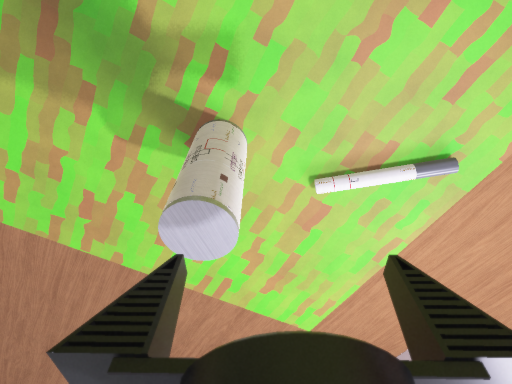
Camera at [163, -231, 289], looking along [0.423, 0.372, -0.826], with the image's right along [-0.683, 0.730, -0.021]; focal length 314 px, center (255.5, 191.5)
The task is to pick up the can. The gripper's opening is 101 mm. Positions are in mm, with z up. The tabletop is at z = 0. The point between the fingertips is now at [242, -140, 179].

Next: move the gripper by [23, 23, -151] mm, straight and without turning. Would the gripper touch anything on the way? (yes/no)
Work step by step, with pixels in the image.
Path of the gripper's tip: [284, 264] to [275, 169]
Height above the table: 179 mm to 28 mm
After 46 mm, a finger hits the can at [195, 213].
Answer: yes
